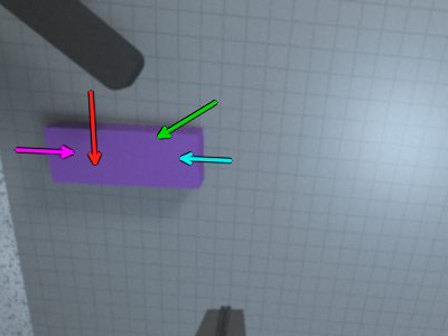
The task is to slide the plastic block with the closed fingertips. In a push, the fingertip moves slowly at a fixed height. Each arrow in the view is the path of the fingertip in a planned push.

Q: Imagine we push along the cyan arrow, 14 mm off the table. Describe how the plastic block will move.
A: It slides along with almost no turn.
